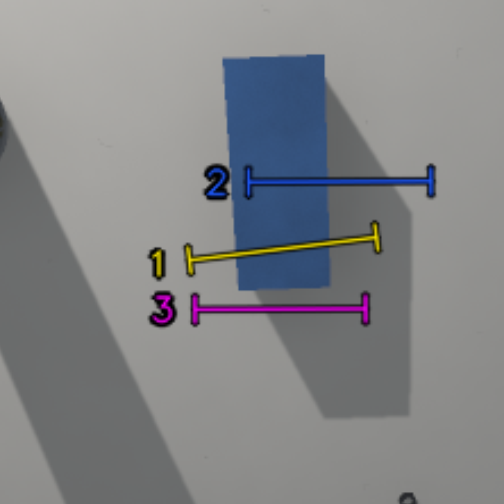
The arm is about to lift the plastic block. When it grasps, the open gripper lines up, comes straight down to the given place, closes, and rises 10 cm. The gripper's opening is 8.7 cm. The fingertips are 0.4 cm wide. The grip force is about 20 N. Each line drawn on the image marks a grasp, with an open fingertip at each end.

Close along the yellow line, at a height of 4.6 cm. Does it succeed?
No
